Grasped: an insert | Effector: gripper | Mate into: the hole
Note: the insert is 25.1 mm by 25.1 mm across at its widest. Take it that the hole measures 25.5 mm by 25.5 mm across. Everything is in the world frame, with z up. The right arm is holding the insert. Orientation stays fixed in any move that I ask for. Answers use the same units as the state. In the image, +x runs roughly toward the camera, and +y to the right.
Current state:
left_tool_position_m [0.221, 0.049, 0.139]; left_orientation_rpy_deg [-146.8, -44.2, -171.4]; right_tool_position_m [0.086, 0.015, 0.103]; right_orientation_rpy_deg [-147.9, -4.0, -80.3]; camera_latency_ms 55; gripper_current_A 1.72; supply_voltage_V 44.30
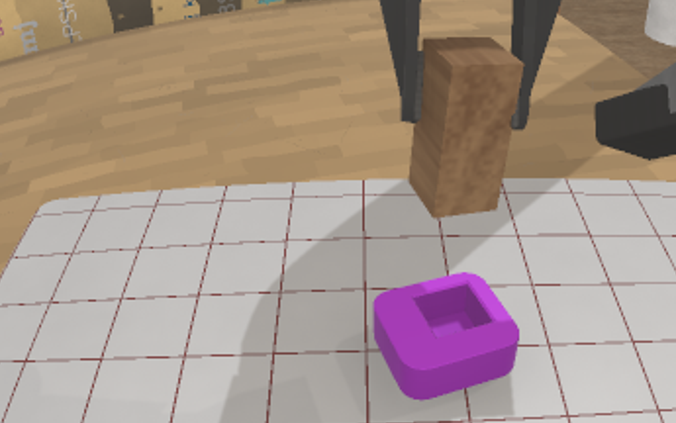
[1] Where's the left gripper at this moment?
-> [0.221, 0.049, 0.139]
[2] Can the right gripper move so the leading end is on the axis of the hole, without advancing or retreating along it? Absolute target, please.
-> [0.089, 0.019, 0.103]
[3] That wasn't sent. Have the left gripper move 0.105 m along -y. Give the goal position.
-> [0.221, -0.056, 0.139]
